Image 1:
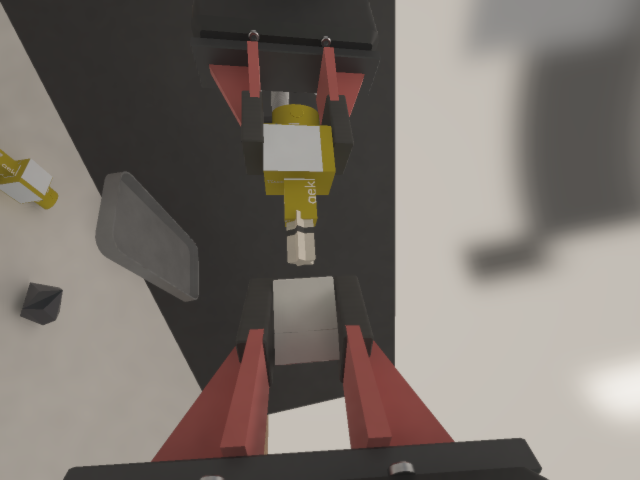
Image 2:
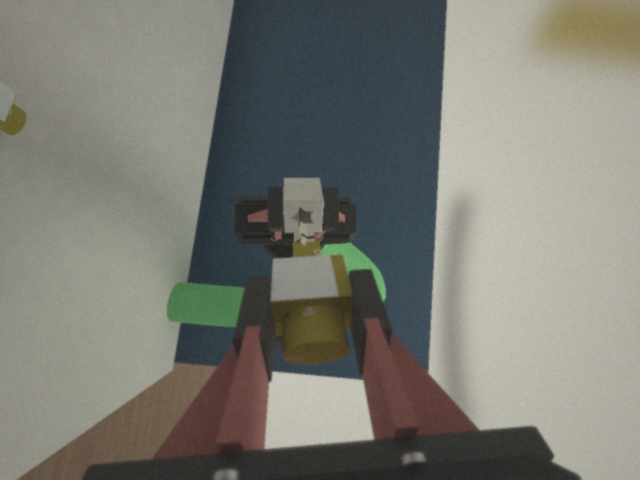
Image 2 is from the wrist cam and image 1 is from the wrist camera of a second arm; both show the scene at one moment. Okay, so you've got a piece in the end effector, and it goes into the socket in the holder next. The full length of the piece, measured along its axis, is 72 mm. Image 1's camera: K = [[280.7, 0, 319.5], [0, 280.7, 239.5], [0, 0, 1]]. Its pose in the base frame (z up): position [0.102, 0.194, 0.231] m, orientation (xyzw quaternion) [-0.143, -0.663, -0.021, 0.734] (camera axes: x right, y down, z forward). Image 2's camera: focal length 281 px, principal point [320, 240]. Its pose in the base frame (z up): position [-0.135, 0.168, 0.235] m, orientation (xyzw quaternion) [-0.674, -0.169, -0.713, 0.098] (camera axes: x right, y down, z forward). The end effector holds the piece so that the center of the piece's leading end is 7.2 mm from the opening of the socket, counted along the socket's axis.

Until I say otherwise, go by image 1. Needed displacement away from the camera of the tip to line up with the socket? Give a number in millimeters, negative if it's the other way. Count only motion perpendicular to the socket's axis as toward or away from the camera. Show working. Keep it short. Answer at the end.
Image 1: tip at [302, 262], socket at [302, 282]
Image 2: tip at [304, 229], socket at [303, 217]
Let g be the gap along the axis, d the offset away from image 1's camera, and s the offset to the right in image 1
s ≈ 0.4 mm
In image 1 it looks 7.6 mm out along the axis: 0.99 g - 0.16 d = 7.6
In image 2 it looks 6.3 mm out along the axis: 0.55 g - 0.83 d + 0.08 s = 6.3
Solving: g = 7.2 mm, d = -2.8 mm
So: +2.8

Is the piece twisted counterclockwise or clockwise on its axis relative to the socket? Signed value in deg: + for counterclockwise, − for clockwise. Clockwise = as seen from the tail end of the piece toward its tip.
+3

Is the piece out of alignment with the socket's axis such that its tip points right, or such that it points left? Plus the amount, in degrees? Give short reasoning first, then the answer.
Tip at [302, 262]
50 mm back along its center line: [297, 153]
If it were straight, that would be at [295, 150]
The difference has a component of 1.4 px right
At about 2.29 px/mm, that's 1.4 / 2.29 = 0.6 mm
Its tail end leans asin(0.6 / 50) = 1° that way, so its tip points left
So: 1° left

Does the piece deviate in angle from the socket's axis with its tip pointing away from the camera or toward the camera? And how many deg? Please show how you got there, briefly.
Tip at [302, 262]
50 mm back along its center line: [297, 153]
If it were straight, that would be at [295, 150]
The difference has a component of 2.7 px away from the camera
At about 1.39 px/mm, that's 2.7 / 1.39 = 1.9 mm
Its tail end leans asin(1.9 / 50) = 2° that way, so its tip points toward the camera
So: 2° toward

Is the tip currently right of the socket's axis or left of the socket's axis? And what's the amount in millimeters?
0.4 mm right
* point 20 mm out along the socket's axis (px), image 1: [299, 233]
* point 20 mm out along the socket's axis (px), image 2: [304, 240]
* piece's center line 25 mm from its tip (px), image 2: [307, 259]
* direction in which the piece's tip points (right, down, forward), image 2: [-0.10, -0.58, 0.81]
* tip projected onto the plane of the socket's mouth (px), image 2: [303, 221]
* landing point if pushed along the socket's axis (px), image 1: [303, 281]

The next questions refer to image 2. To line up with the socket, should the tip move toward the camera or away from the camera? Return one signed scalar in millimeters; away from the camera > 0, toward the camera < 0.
-2.9

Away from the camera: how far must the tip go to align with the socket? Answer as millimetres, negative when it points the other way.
-2.9
